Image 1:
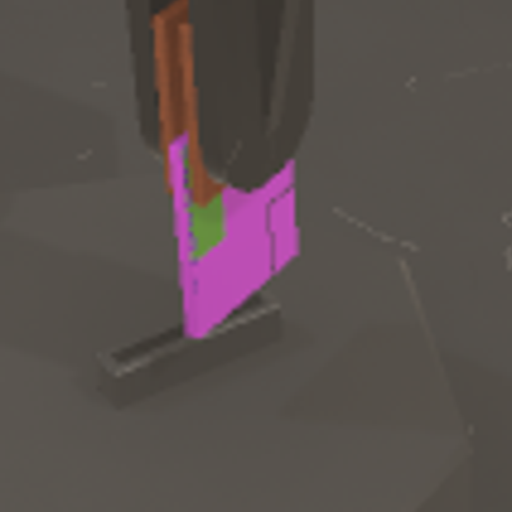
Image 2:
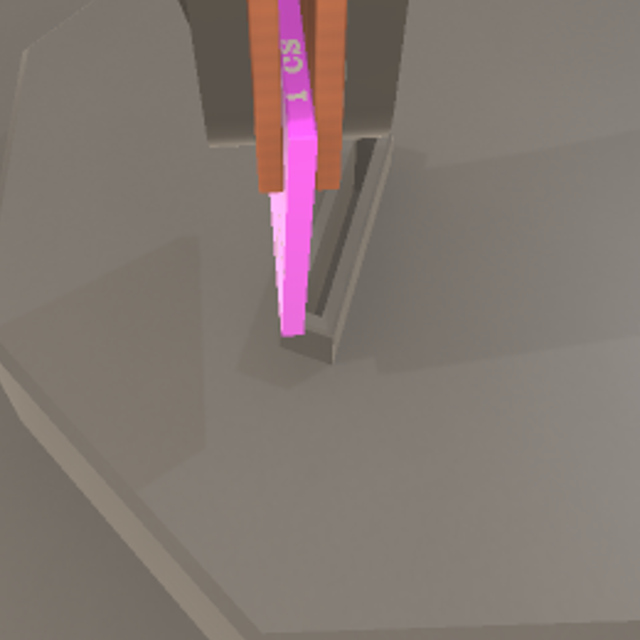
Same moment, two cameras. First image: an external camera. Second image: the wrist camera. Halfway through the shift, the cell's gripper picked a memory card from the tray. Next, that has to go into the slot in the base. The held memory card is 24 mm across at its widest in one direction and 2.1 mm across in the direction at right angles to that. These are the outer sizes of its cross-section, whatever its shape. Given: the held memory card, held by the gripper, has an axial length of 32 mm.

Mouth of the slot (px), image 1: (188, 328)
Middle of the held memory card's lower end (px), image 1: (243, 294)
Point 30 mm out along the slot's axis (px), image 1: (175, 158)
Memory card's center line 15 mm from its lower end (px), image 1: (236, 207)
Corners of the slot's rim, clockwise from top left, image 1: (110, 354), (255, 293), (265, 302), (118, 364)
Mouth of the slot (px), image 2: (341, 216)
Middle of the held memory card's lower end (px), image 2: (282, 225)
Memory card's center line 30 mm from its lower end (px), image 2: (288, 33)
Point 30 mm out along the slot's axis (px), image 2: (348, 35)
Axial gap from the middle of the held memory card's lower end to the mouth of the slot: 6 mm
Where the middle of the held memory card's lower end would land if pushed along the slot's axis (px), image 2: (283, 255)
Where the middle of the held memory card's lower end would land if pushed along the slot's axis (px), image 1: (245, 328)
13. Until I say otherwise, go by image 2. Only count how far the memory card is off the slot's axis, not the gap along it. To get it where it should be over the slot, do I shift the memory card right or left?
right
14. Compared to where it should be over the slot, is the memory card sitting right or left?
left
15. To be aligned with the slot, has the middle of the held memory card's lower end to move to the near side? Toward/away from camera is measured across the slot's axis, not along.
No
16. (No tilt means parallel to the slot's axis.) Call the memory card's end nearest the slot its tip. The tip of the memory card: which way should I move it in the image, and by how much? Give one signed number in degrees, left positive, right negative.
-2°
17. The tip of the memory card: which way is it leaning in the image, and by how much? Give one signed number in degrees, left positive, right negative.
2°
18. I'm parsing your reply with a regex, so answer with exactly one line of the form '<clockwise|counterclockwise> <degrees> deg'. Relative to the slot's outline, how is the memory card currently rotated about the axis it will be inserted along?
counterclockwise 22 deg
